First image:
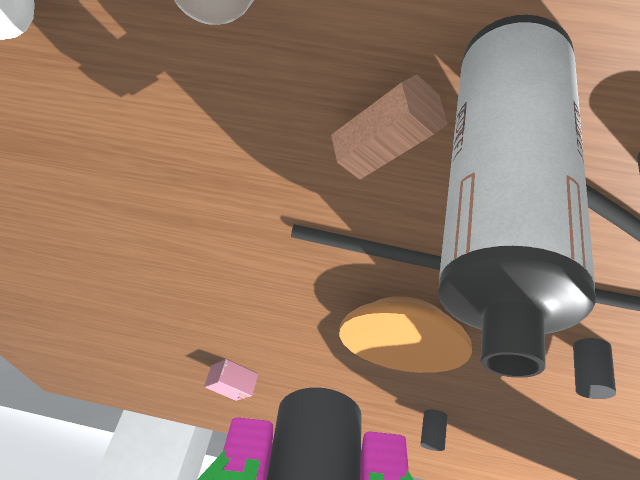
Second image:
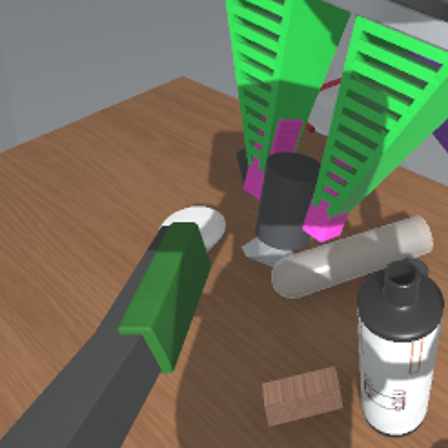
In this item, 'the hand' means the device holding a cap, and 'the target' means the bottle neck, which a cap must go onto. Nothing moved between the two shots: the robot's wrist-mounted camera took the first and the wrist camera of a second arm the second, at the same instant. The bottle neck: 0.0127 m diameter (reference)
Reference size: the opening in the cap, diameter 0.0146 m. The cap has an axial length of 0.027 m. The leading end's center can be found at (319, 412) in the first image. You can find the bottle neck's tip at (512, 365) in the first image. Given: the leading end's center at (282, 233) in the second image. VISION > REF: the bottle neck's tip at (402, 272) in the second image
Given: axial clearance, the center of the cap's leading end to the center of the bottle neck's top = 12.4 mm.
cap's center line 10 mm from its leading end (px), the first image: (316, 453)
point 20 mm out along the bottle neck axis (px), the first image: (511, 466)
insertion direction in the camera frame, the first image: [0.21, -0.80, 0.56]
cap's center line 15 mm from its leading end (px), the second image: (290, 197)
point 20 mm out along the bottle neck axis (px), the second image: (404, 232)
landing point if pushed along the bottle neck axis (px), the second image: (287, 258)
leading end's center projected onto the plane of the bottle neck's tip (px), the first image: (330, 362)
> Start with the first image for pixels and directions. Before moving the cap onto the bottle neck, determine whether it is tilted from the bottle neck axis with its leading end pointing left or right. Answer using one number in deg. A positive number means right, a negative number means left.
-9
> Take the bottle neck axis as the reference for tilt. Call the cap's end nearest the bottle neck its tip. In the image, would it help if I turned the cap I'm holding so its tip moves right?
Yes
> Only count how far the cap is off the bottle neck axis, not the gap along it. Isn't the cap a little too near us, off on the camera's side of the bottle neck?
No
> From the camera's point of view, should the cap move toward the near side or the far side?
Toward the near side.
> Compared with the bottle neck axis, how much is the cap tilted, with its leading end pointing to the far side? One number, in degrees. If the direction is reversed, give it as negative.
+17
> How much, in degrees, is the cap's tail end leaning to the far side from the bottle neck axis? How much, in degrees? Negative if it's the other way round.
-17
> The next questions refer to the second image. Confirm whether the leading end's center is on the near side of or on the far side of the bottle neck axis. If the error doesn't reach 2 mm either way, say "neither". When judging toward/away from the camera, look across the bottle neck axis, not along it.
far side
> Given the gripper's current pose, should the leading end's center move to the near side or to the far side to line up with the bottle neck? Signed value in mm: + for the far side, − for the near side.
-11.4
